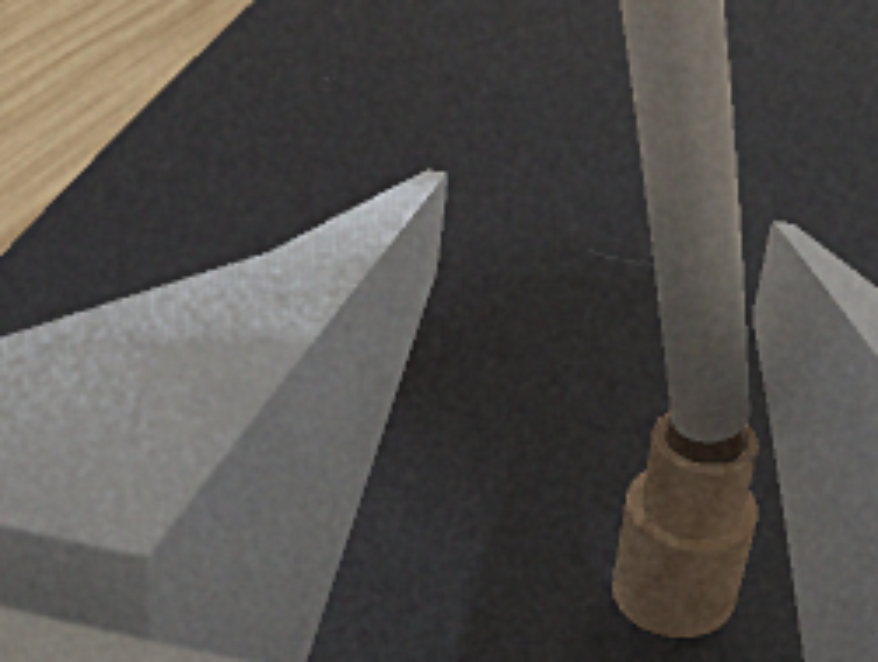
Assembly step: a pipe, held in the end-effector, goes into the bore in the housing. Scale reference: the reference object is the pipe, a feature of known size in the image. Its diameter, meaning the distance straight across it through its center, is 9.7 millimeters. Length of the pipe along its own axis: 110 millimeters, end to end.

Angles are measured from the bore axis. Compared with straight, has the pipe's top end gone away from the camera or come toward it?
Toward
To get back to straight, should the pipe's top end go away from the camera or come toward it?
Away
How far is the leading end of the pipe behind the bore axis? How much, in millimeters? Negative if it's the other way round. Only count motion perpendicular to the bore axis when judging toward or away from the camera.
-0.1
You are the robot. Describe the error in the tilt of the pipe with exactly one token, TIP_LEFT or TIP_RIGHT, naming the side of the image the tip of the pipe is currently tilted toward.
TIP_RIGHT
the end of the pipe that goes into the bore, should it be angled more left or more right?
left
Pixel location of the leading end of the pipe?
(710, 413)
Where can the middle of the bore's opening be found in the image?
(706, 436)
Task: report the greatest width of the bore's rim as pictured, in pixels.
79 px
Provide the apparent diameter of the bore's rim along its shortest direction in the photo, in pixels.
49 px
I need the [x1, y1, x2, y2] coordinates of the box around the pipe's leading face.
[671, 385, 749, 442]
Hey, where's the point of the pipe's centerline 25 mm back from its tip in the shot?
(697, 254)
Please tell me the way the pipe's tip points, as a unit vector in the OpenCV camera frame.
[0.18, 0.76, 0.63]
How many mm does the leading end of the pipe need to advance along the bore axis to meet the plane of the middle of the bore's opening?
3.8 mm
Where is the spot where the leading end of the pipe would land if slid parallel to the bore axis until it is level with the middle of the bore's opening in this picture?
(705, 436)
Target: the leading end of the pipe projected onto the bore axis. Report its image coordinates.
(710, 412)
